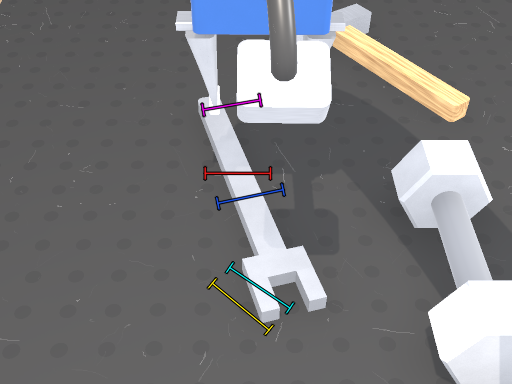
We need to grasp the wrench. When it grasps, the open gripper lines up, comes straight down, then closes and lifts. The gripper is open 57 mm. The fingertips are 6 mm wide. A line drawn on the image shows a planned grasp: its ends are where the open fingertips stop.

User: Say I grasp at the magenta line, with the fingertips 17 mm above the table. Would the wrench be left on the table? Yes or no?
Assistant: Yes
